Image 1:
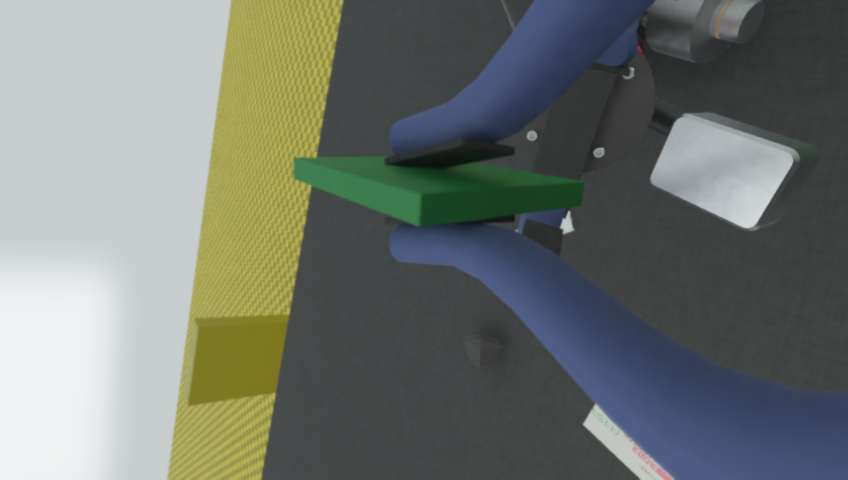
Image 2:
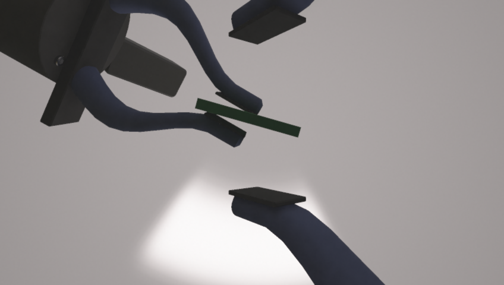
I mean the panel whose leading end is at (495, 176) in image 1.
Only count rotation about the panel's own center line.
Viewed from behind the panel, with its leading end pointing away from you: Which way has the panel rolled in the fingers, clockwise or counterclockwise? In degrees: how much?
clockwise, 14.3°
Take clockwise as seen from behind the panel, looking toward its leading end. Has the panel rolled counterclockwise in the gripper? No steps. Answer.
no
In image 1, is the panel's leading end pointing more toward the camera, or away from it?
away
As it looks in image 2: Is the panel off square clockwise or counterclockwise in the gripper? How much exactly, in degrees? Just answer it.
counterclockwise, 14.3°
